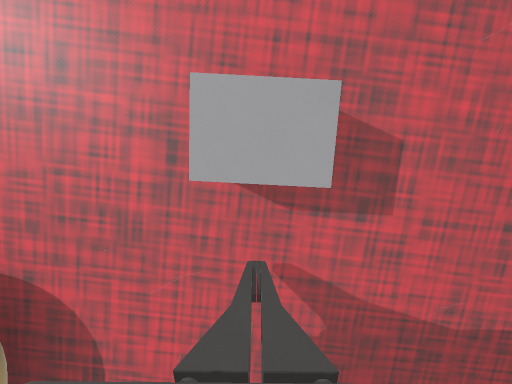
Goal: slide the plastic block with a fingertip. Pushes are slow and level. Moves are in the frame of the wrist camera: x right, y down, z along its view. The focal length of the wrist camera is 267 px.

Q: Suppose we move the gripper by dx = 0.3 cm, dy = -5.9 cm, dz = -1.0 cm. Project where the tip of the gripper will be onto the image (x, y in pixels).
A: (262, 148)

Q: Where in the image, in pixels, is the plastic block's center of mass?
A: (261, 134)

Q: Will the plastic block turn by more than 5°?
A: No

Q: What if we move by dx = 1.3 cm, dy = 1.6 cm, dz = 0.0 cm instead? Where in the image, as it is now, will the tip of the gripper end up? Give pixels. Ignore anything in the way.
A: (280, 294)
